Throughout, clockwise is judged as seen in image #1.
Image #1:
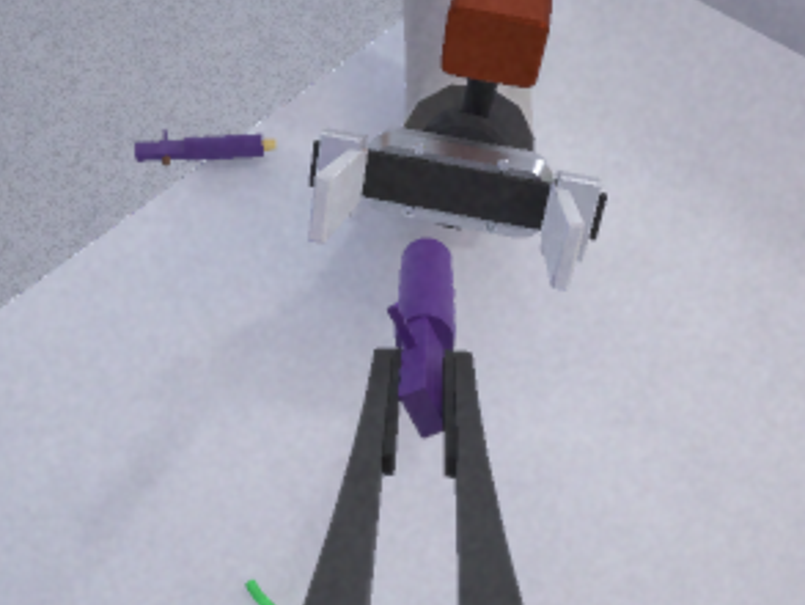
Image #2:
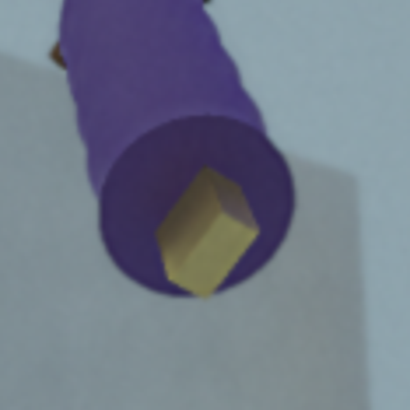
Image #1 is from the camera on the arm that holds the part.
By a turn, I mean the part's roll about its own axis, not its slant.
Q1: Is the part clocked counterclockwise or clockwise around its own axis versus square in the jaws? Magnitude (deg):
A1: 27° counterclockwise
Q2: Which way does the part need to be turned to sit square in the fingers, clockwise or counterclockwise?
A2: clockwise
